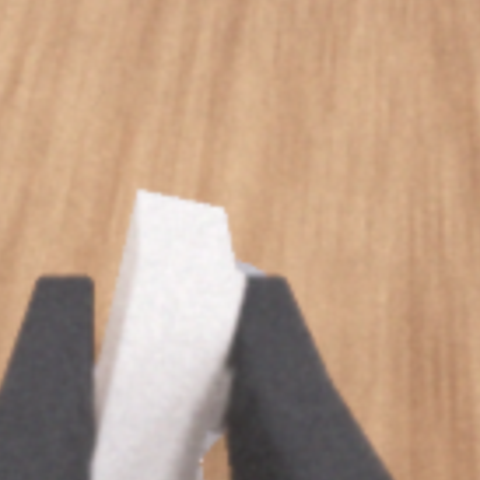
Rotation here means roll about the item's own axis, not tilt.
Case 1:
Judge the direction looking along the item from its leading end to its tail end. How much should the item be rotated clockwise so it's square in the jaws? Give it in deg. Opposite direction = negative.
12
